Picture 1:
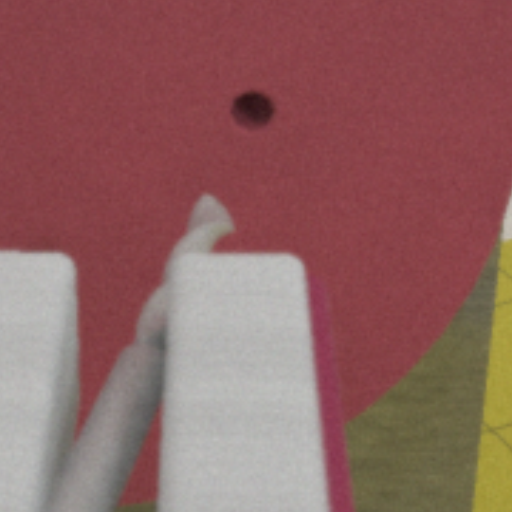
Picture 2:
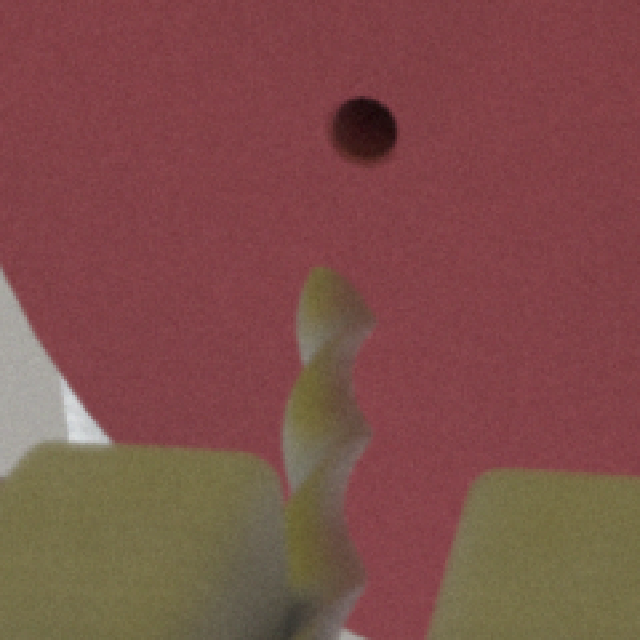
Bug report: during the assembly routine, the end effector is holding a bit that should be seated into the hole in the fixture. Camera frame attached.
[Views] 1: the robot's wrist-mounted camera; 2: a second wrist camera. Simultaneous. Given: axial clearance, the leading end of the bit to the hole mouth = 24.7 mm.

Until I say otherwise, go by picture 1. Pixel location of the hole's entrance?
[252, 113]
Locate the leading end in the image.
[216, 213]
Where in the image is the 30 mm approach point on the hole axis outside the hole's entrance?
[259, 254]
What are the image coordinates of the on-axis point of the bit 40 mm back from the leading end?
[114, 434]
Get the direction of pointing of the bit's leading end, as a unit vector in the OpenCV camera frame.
[0.18, -0.32, 0.93]
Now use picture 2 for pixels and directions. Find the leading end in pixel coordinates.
[339, 294]
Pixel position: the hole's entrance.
[364, 130]
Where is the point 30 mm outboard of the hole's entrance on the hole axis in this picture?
[240, 309]
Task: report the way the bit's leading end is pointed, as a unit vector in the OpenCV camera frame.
[-0.13, -0.57, 0.81]
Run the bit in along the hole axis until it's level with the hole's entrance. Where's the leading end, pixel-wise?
[420, 151]
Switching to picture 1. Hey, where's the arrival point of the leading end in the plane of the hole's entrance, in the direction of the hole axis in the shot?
[216, 102]
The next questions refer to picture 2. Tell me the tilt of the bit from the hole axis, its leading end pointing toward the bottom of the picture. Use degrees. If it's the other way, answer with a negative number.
-6
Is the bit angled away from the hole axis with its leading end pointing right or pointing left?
left
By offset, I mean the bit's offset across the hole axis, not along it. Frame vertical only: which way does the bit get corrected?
Toward the top
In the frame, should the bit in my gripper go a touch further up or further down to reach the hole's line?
up
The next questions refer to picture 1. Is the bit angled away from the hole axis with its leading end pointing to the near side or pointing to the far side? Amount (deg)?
far side, 6°
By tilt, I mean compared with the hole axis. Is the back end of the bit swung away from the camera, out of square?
No
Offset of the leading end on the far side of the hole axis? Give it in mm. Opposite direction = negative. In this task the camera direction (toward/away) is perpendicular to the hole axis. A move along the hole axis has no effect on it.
-1.4
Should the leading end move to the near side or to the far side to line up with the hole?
far side
